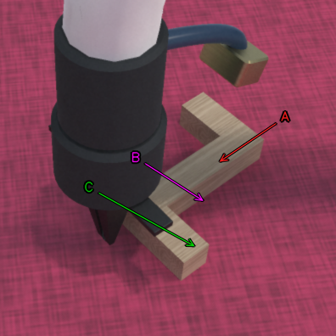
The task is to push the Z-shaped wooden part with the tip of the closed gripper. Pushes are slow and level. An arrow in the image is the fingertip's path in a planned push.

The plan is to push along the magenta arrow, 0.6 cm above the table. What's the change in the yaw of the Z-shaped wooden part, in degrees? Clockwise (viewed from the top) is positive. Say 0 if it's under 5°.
-20
